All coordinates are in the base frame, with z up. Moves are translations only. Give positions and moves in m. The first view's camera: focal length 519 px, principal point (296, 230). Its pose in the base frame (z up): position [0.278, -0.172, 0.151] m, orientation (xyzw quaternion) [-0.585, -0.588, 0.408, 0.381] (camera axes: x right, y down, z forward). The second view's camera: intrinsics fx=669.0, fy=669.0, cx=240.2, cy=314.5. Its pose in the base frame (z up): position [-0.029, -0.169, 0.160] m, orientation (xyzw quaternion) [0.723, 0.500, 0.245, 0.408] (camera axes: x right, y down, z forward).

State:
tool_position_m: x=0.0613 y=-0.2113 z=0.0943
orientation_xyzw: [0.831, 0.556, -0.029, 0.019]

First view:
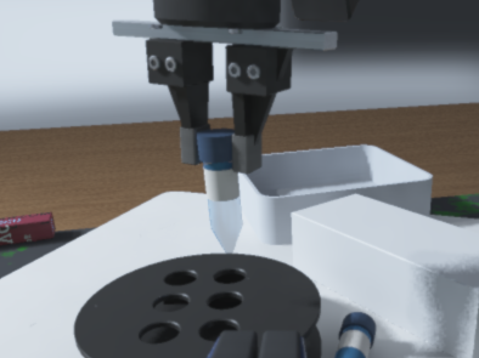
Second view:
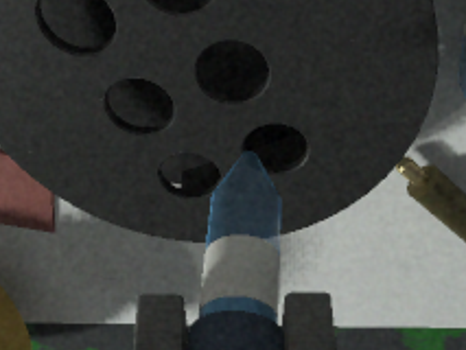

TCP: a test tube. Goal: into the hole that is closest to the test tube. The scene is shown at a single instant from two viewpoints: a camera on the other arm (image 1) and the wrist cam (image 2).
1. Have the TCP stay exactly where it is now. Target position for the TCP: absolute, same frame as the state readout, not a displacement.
x=0.0613 y=-0.2113 z=0.0943
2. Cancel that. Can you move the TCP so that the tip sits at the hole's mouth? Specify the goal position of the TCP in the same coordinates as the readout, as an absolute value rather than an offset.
x=0.0586 y=-0.2158 z=0.0677
